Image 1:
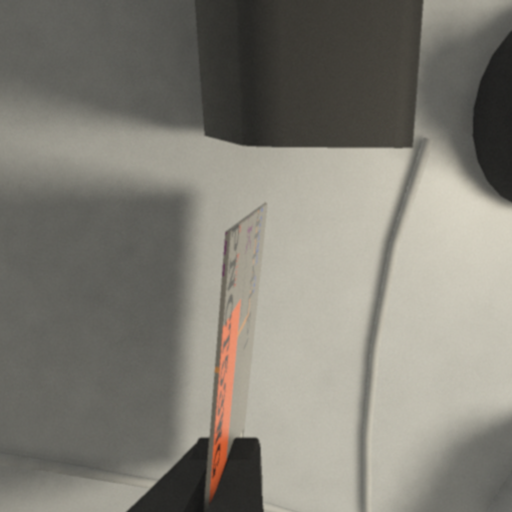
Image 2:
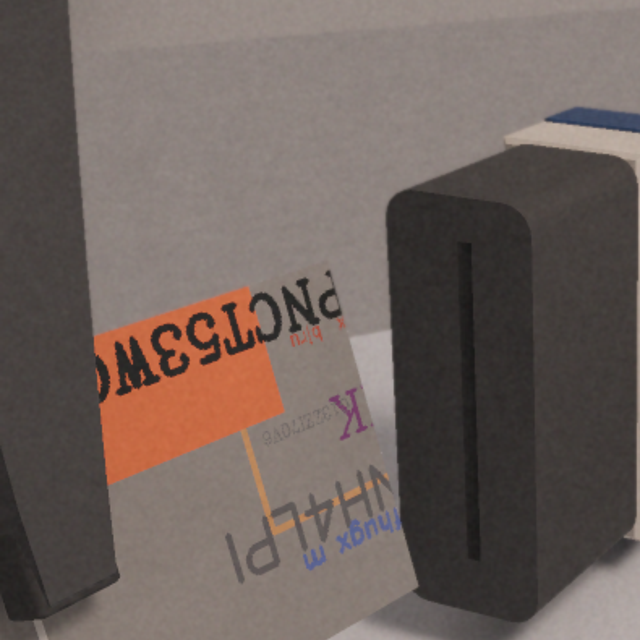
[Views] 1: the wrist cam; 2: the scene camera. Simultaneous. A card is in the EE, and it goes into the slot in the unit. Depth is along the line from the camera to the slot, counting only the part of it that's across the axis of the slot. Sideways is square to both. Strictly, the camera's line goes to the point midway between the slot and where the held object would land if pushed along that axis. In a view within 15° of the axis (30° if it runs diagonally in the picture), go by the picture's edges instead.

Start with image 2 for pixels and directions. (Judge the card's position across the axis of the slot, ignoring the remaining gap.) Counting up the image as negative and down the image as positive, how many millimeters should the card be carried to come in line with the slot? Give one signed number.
+5.3 mm
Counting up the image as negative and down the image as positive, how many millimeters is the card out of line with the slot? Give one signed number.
-5.3 mm
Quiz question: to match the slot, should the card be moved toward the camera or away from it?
Toward it
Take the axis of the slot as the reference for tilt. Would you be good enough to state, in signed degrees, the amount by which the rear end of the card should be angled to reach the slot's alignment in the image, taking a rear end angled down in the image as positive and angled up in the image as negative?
+5°
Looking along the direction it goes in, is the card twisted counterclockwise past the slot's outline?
Yes.
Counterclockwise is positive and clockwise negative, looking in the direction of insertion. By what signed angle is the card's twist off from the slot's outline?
+17°
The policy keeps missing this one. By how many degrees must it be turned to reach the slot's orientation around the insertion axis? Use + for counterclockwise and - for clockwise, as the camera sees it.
-17°
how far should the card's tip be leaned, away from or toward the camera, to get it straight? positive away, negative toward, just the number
+6°
